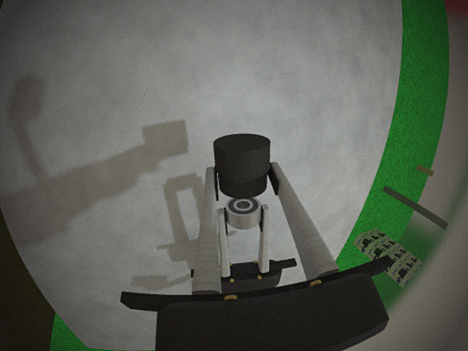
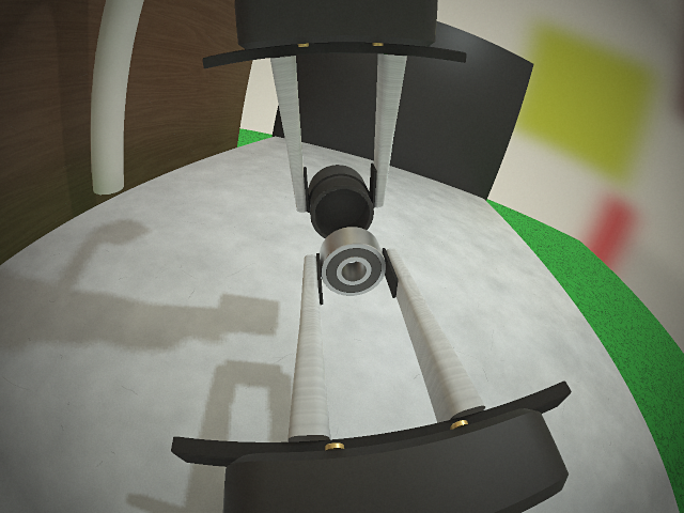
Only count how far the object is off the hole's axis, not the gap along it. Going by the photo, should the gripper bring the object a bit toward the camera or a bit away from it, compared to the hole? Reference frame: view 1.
A bit toward the camera, 10.1 mm.

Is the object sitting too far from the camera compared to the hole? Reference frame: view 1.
Yes
